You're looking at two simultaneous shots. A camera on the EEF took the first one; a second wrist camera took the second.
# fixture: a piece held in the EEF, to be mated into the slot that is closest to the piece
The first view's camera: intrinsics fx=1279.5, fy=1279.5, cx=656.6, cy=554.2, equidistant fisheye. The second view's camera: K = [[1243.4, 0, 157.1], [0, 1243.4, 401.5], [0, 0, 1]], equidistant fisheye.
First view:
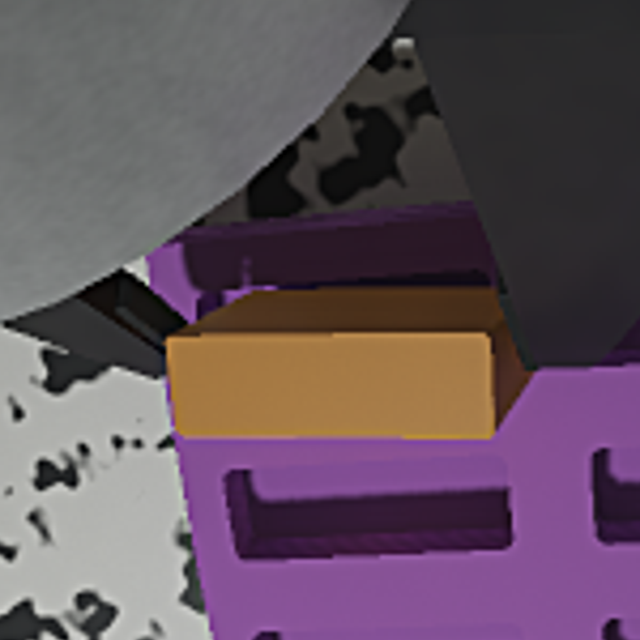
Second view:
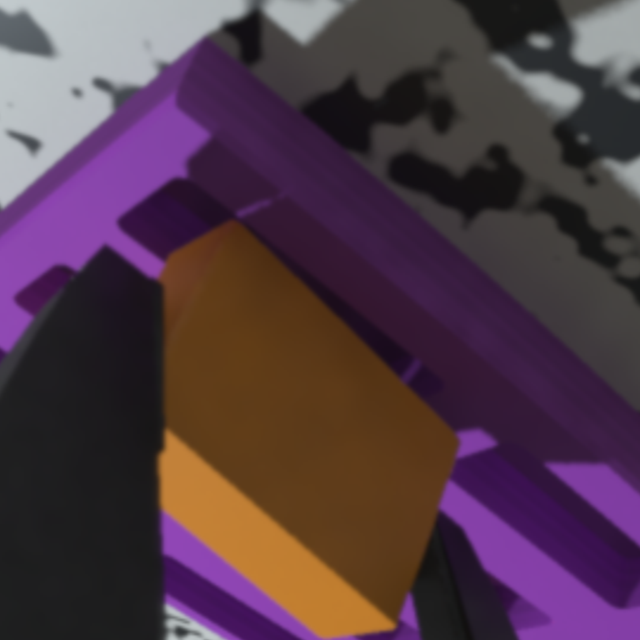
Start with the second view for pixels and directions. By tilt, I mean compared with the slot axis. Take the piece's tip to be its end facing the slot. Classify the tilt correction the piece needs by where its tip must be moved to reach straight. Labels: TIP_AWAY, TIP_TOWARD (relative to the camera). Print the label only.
TIP_TOWARD
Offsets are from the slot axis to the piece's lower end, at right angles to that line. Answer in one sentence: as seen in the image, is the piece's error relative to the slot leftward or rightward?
Its error is rightward.
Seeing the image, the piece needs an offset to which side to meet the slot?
The left
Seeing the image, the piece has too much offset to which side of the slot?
The right
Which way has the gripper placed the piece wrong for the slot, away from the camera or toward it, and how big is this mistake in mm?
Away from the camera, 4 mm.
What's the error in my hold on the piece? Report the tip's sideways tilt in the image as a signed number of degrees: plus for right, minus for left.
4°
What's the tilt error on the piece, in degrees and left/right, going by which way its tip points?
4° right
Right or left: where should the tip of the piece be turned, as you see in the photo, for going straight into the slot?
left
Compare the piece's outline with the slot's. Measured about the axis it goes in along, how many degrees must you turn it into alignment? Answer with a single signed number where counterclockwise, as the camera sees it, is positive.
+3 degrees
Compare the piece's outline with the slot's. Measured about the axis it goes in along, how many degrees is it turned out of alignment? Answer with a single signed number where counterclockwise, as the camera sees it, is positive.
-3 degrees
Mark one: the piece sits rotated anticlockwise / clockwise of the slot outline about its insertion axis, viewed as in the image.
clockwise
